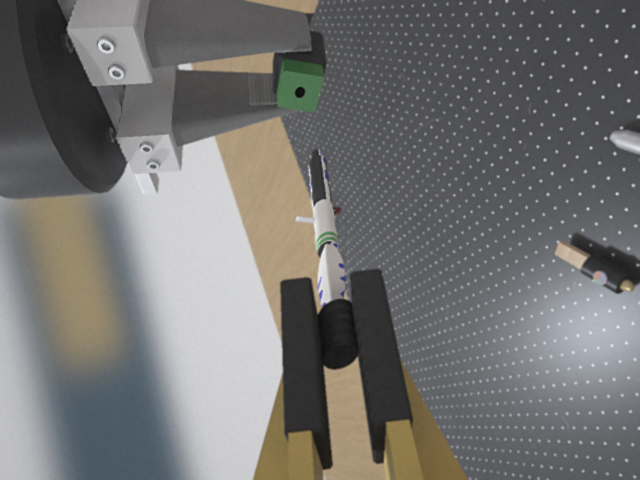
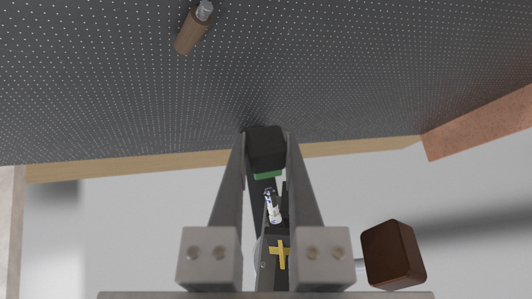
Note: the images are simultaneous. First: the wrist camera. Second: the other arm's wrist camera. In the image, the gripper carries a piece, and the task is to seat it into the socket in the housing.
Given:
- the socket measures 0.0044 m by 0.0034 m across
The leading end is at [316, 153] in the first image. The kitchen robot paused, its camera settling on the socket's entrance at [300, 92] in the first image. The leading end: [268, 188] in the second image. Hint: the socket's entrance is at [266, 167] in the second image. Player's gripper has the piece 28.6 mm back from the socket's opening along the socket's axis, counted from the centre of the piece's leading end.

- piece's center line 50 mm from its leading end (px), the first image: [334, 304]
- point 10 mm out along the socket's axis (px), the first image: [301, 113]
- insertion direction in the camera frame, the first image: [-0.07, -0.82, 0.57]
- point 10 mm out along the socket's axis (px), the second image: [266, 177]
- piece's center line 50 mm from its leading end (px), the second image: [276, 221]
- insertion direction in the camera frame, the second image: [-0.01, -0.59, -0.80]
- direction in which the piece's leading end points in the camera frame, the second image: [-0.12, -0.58, -0.81]
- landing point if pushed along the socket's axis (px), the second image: [268, 161]
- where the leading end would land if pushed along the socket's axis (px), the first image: [310, 89]

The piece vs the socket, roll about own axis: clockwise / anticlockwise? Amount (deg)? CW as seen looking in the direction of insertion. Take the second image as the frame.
clockwise, 1°

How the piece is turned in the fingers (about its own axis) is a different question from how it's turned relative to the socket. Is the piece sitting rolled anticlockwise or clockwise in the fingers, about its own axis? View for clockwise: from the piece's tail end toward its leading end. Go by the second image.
clockwise

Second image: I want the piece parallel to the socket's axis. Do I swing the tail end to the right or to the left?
left

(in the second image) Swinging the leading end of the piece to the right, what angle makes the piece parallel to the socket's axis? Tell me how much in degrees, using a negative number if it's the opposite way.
6

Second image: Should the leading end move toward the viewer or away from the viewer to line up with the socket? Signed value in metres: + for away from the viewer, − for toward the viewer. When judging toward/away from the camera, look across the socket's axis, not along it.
-0.003

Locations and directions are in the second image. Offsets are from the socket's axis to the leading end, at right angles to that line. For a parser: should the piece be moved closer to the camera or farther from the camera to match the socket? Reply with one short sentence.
It should be moved closer to the camera.

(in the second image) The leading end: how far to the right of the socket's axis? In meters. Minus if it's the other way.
0.001

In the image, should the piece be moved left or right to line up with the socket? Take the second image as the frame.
Left

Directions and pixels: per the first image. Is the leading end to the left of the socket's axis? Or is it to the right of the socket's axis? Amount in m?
right, 0.003 m

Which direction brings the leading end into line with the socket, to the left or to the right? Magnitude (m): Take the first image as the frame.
left, 0.003 m
